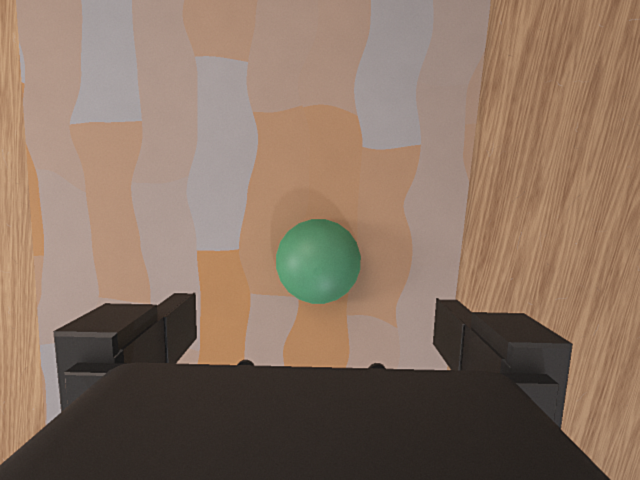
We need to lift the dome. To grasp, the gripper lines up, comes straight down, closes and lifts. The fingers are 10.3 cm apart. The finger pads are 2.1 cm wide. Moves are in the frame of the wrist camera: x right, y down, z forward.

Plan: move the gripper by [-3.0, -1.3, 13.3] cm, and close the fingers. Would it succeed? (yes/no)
no

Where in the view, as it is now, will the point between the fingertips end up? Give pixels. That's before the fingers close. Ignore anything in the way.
[280, 265]

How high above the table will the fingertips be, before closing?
1.9 cm

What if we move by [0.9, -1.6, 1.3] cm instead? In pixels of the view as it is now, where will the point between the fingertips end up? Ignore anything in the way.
[334, 277]

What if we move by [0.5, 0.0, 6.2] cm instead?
[324, 295]
